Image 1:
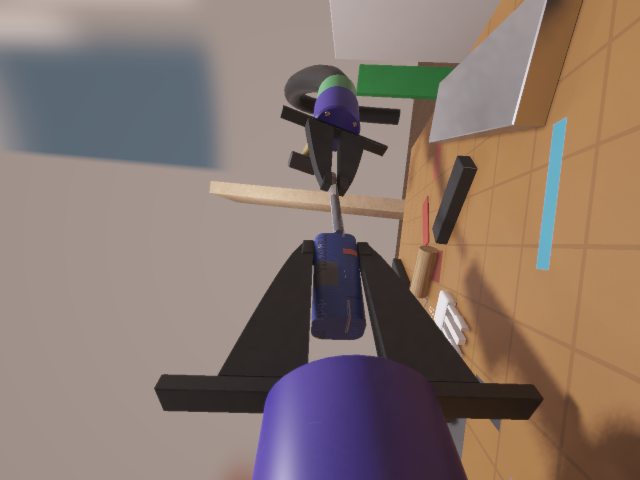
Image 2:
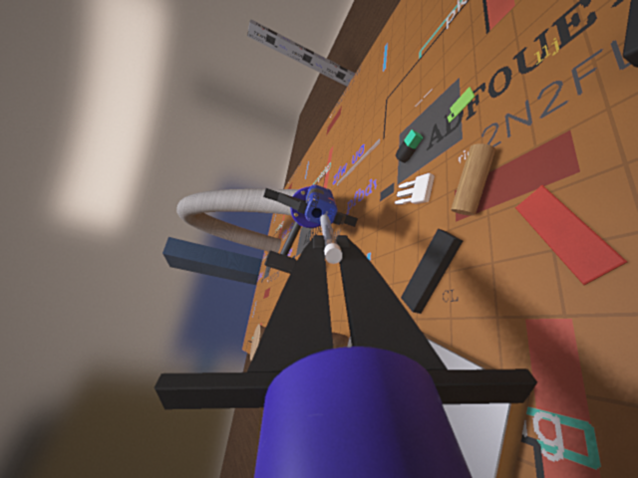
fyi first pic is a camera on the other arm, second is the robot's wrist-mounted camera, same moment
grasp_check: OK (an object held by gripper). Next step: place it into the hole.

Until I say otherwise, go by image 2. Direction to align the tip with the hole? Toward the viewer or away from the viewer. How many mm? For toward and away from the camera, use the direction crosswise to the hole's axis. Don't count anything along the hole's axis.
Toward, 3.0 mm

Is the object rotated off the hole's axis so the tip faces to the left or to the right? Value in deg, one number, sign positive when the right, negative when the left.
-1

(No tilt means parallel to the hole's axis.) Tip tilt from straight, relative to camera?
6° away from the camera.

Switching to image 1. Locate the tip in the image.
[339, 233]

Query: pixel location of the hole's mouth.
[329, 242]

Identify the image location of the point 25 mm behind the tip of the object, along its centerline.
[336, 215]

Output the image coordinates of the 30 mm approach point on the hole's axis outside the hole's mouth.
[329, 216]

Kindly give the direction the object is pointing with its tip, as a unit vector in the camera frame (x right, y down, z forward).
[0.02, 0.61, -0.79]

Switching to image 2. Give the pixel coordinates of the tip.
[324, 218]

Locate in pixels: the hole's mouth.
[317, 213]

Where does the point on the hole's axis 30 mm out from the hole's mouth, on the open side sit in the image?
[317, 223]

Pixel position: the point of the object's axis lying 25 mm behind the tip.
[326, 225]

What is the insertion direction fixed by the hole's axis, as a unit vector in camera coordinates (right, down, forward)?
[-0.03, -0.39, 0.92]

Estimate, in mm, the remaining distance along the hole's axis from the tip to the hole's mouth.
10.2 mm

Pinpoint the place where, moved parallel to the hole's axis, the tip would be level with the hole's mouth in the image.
[324, 215]

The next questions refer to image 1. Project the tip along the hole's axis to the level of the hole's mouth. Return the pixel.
[339, 243]

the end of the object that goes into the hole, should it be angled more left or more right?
left

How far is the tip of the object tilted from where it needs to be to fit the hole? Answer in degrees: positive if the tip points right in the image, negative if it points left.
+2°
